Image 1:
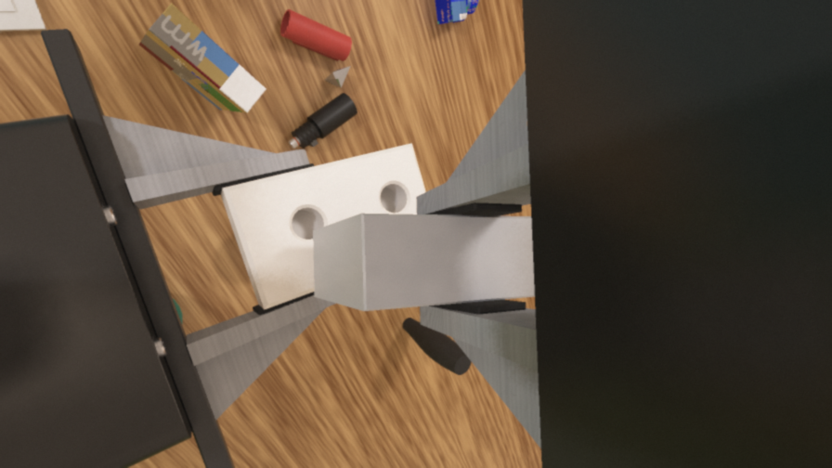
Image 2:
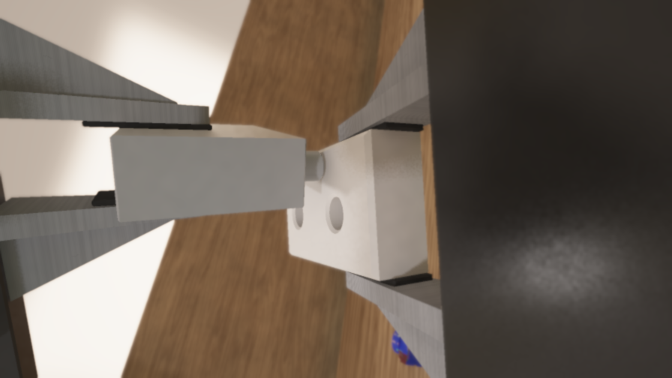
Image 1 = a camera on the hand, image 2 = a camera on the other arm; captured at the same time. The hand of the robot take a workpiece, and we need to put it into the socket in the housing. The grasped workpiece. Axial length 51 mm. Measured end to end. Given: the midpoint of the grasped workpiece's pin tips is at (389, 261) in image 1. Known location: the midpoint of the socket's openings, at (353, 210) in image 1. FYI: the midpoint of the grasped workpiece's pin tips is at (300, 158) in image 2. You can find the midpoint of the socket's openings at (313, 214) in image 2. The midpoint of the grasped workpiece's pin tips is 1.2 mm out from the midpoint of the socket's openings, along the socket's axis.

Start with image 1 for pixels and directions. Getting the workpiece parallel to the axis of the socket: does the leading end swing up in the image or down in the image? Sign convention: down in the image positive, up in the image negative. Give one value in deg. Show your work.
Leading end at (389, 261)
50 mm back along its center line: (479, 258)
If it were straight, that would be at (481, 264)
The difference has a component of 6.1 px up in the image
At about 4.77 px/mm, that's 6.1 / 4.77 = 1.3 mm
Its rear end leans asin(1.3 / 50) = 1° that way, so its leading end points down in the image
Answer: -1

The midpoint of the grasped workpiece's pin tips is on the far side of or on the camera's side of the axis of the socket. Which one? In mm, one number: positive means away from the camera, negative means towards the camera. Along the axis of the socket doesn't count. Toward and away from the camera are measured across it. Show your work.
Image 1: leading end at (389, 261), socket at (353, 210)
Image 2: leading end at (300, 158), socket at (313, 214)
Let g be the gap along the axis, d the offset away from image 1's camera, and s the offset downward in image 1
s ≈ 17.0 mm
In image 1 it looks 5.6 mm out along the axis: 0.32 g + 0.93 d - 0.19 s = 5.6
In image 2 it looks 3.2 mm out along the axis: 0.92 g + 0.39 d - 0.08 s = 3.2
Solving: g = 1.1 mm, d = 9.1 mm
Answer: +9.1

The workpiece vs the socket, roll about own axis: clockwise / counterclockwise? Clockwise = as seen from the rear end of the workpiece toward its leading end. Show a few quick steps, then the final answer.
Across its leading end, its midline runs from (388, 247) to (389, 274)
Matched to the socket, that would run from (384, 248) to (393, 274)
So it's rolled about 17° clockwise
Answer: clockwise

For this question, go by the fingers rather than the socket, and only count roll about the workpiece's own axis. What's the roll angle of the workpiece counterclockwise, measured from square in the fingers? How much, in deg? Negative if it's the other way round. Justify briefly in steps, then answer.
Across its leading end, its midline runs from (388, 247) to (389, 274)
Square in the fingers, that would run from (388, 247) to (389, 274)
So it's rolled about 0°
Answer: 0

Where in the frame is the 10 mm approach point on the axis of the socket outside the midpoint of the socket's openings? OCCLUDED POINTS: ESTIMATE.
(364, 206)

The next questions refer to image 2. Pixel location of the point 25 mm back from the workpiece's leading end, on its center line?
(222, 159)

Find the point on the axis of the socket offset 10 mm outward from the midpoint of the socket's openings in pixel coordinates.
(283, 215)

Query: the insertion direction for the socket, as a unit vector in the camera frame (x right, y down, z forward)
[0.89, -0.04, 0.45]

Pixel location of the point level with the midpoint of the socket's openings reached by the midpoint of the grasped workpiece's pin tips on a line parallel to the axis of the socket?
(303, 158)

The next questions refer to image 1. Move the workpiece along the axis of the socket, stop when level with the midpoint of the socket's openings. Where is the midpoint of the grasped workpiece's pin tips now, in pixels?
(387, 261)

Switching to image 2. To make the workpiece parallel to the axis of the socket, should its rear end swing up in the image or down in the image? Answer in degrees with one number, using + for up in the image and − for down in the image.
+1
